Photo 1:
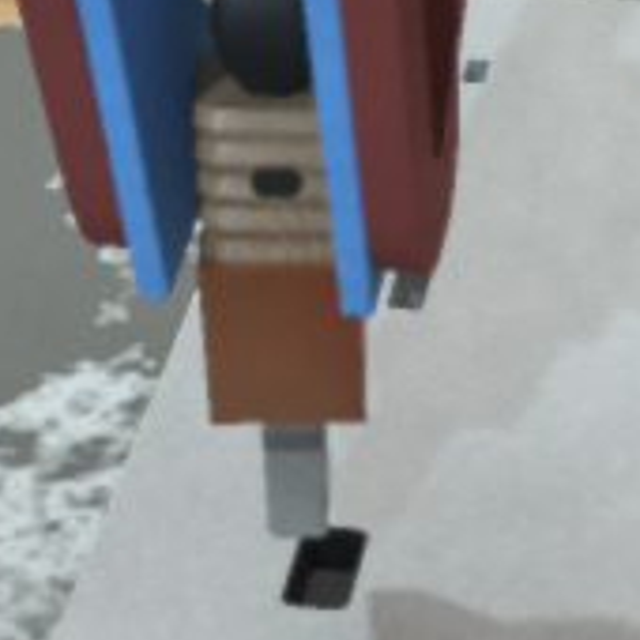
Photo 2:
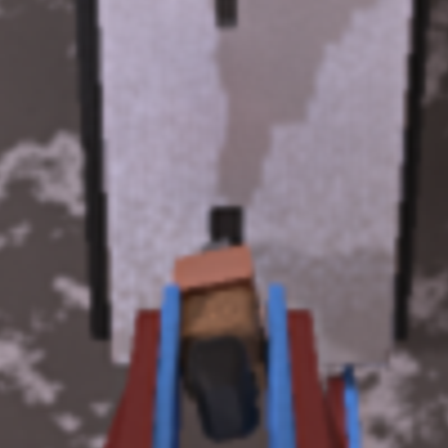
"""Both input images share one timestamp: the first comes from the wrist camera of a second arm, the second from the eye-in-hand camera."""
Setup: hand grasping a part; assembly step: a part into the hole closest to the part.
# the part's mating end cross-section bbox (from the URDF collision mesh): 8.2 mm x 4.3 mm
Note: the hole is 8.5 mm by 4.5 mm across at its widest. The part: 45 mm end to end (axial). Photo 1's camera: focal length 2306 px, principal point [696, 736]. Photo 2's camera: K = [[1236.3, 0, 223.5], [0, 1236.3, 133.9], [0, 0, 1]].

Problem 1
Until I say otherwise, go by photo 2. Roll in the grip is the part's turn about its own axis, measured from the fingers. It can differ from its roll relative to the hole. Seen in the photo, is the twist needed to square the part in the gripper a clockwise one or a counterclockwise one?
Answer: It's a clockwise twist.

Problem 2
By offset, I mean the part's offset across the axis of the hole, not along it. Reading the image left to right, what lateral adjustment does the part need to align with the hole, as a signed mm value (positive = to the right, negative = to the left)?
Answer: +0.9 mm

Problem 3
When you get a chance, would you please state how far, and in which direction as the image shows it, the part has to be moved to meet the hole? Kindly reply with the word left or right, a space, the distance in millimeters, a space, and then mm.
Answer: right 0.9 mm

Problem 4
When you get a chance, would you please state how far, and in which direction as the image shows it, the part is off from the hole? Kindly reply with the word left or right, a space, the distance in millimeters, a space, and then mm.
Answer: left 0.9 mm

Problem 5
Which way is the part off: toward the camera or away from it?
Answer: Away from the camera, 1.7 mm.

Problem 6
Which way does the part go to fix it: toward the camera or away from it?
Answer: Toward the camera, 1.7 mm.

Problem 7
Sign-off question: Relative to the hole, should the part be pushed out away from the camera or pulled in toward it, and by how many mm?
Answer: In toward the camera, 1.7 mm

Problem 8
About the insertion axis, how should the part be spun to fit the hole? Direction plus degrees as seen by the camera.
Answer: CW 11°

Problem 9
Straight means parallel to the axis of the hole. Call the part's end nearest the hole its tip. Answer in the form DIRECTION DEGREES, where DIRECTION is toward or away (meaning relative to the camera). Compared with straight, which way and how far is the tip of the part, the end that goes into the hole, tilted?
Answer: away 7

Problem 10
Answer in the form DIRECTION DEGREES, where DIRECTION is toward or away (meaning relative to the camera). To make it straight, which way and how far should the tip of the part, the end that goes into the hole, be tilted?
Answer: toward 7
